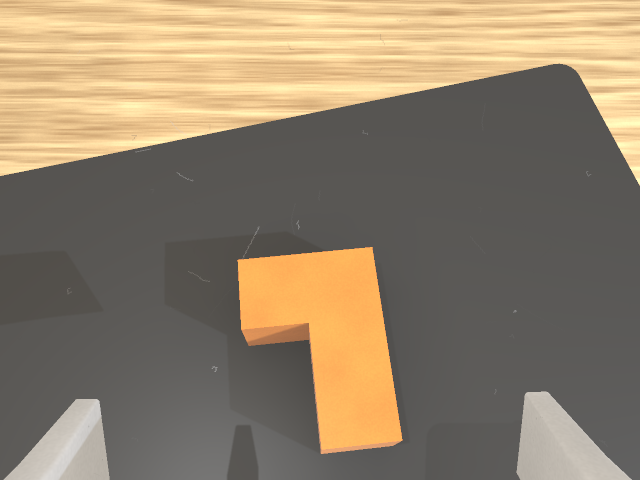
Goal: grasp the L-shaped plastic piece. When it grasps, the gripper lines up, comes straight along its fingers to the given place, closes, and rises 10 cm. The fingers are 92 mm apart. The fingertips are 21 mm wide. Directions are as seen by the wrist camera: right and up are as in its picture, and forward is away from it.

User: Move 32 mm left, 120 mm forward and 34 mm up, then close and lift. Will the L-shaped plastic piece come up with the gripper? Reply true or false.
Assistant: false
